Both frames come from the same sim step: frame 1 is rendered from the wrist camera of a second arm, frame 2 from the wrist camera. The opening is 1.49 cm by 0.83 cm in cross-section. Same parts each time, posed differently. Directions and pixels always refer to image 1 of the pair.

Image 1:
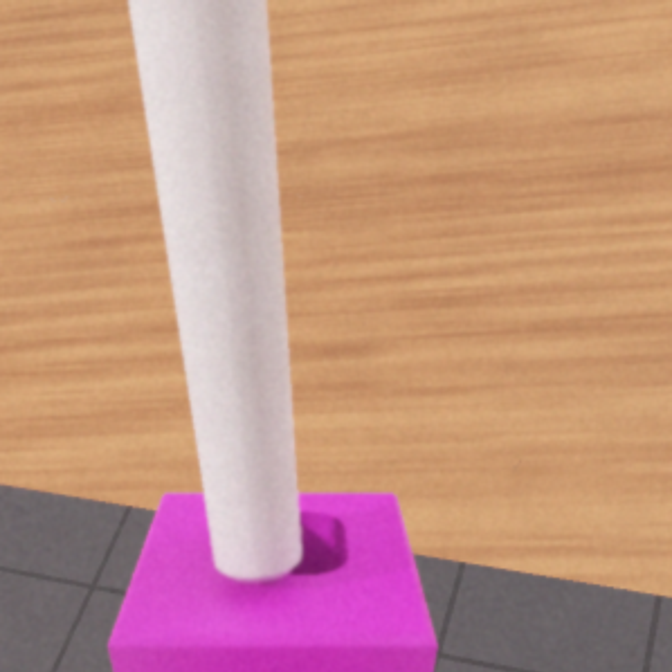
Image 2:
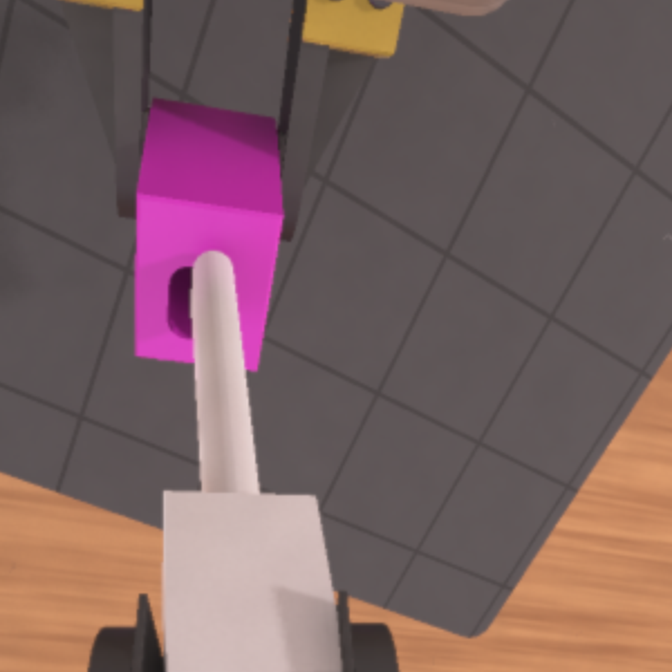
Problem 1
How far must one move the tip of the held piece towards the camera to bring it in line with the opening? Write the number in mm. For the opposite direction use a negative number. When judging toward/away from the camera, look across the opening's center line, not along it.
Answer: -4.7
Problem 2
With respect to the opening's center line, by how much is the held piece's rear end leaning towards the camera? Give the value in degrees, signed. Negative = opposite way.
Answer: 0
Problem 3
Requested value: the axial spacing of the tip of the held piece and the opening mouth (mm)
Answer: 1.2

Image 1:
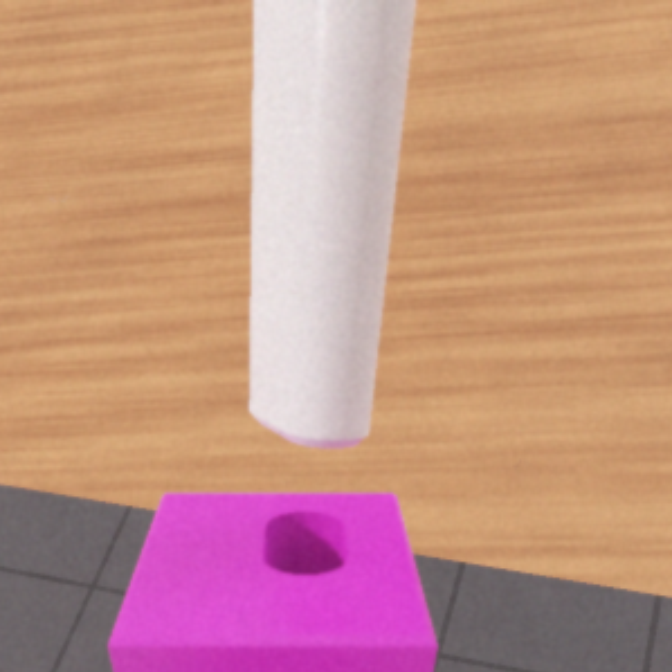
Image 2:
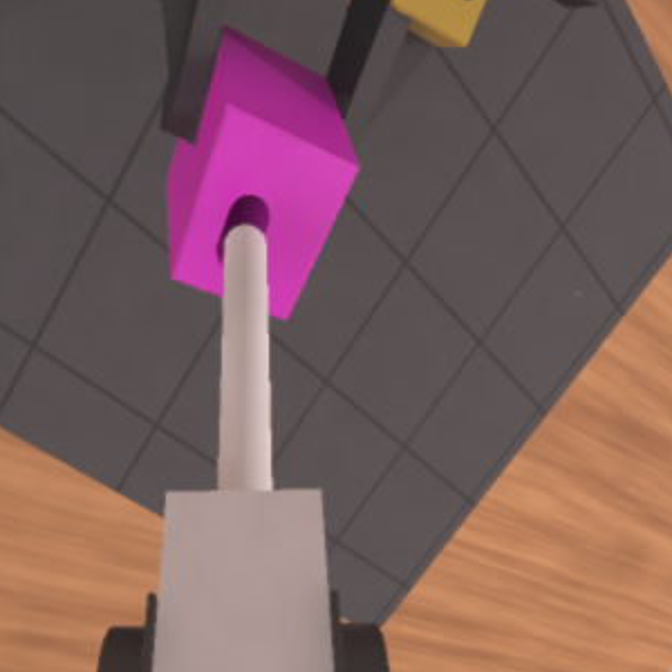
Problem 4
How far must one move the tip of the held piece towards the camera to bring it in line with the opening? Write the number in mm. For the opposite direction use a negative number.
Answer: 0.1
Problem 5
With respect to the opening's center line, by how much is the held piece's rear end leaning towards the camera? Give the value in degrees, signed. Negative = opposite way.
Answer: -5
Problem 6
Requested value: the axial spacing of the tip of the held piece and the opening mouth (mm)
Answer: 10.0

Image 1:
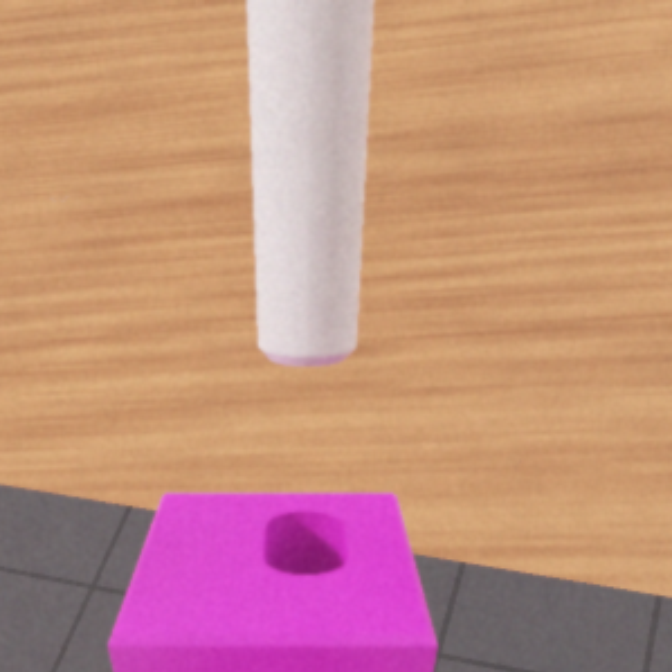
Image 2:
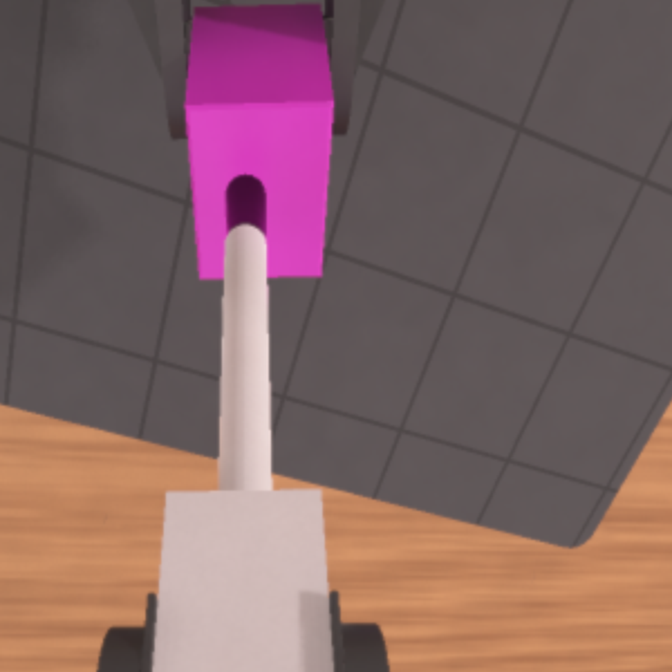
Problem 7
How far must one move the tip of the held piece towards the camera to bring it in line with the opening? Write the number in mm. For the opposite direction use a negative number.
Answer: 0.0
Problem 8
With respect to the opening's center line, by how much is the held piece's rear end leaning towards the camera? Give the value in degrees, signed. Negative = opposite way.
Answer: 0
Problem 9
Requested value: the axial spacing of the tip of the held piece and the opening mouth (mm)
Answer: 16.3

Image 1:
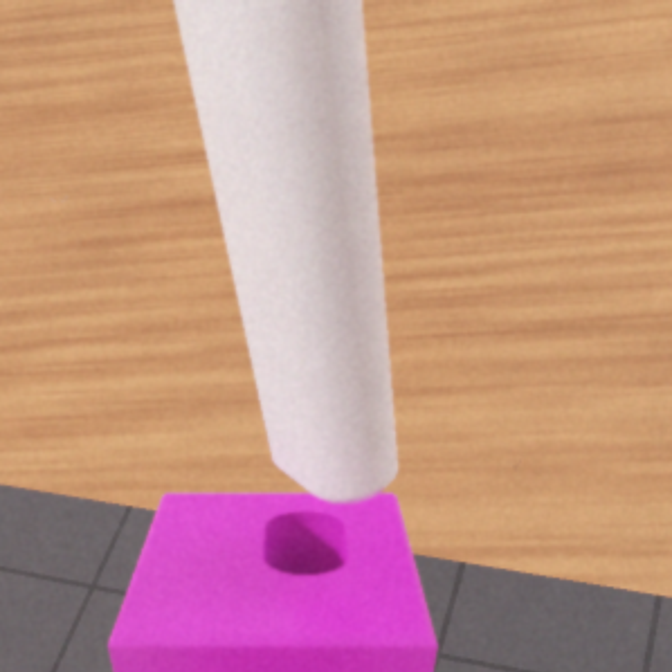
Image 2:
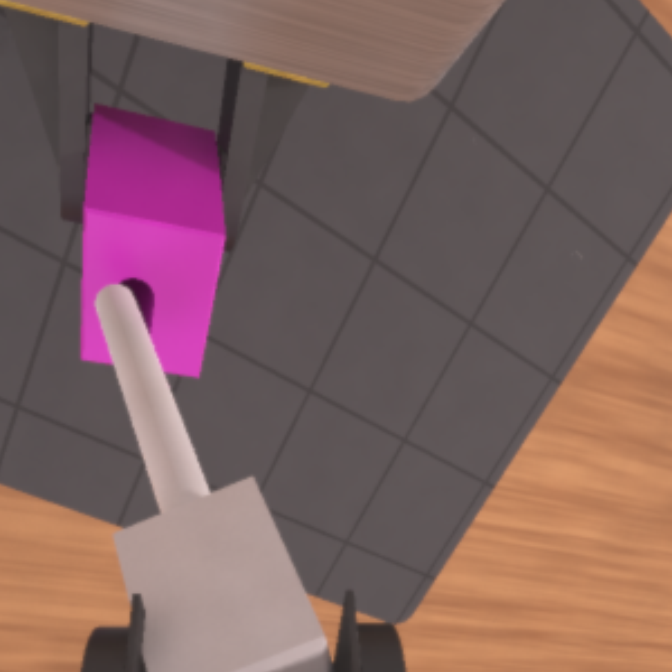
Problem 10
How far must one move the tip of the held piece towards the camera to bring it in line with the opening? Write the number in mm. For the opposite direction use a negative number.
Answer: -3.2
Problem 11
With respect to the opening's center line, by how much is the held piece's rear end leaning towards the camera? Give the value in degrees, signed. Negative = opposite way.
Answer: 8
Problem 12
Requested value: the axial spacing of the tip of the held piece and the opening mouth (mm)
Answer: 7.7
